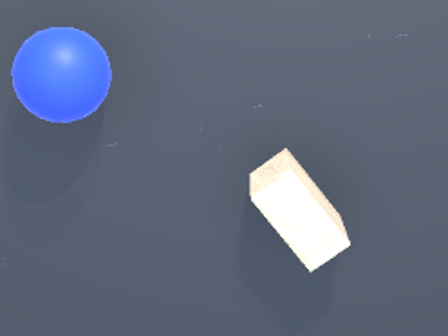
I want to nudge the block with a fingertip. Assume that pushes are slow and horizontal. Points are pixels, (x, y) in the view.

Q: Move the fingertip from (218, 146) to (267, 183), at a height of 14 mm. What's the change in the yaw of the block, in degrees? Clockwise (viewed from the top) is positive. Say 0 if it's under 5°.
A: 0
